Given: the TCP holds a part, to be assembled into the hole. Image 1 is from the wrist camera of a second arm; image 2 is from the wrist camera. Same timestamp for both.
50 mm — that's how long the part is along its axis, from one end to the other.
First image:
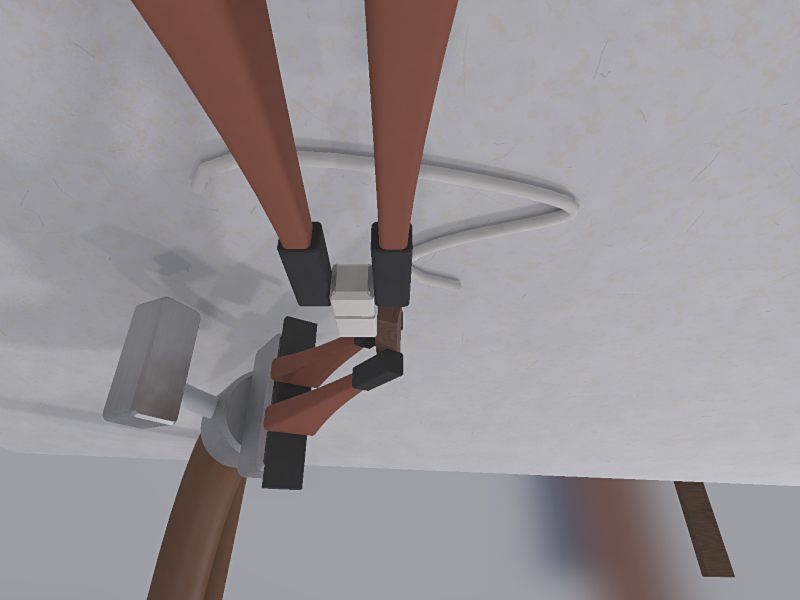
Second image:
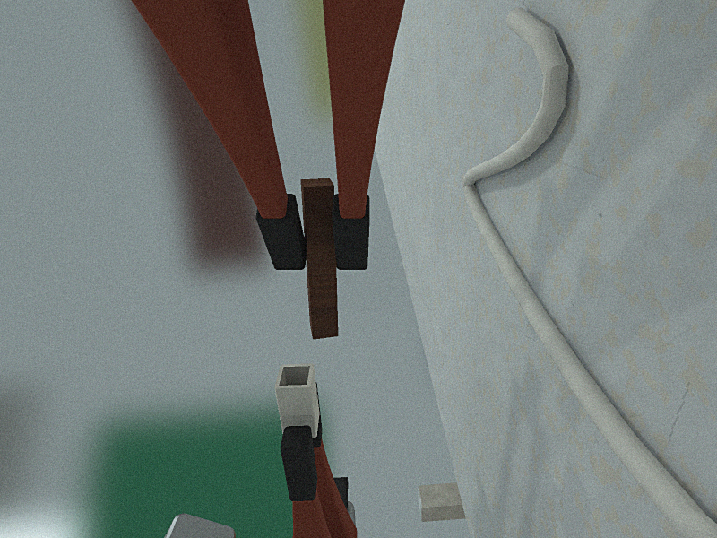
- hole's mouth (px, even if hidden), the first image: (358, 320)
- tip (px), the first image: (387, 310)
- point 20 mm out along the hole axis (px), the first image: (362, 346)
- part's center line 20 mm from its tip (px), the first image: (388, 333)
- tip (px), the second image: (323, 330)
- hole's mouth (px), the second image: (294, 375)
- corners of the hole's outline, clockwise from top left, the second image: (283, 366), (310, 365), (306, 384), (278, 385)
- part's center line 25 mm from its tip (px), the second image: (320, 263)
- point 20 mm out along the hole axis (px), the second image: (287, 324)
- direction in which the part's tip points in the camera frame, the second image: [0.00, 0.90, 0.44]
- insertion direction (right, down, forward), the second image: [0.04, 0.90, 0.44]
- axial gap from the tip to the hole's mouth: 11.2 mm
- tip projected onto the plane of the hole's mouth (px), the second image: (326, 357)
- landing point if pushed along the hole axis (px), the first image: (387, 293)
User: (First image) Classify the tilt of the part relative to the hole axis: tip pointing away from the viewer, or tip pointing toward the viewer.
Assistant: toward
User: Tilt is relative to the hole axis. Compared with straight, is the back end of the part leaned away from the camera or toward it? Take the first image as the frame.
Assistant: Away from the camera
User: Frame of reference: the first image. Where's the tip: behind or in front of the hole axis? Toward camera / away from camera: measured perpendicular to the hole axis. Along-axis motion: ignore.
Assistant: behind
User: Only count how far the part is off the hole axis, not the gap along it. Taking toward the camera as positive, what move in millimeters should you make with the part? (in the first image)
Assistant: 8.8 mm
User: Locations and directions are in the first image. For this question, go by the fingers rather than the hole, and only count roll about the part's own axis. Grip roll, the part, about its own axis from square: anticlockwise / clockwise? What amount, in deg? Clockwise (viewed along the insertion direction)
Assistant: 12° anticlockwise
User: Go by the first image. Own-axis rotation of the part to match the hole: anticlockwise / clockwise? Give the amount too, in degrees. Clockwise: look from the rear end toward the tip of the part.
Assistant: 12° clockwise
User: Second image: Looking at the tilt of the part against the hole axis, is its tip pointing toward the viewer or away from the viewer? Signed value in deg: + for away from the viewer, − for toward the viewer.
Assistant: 1
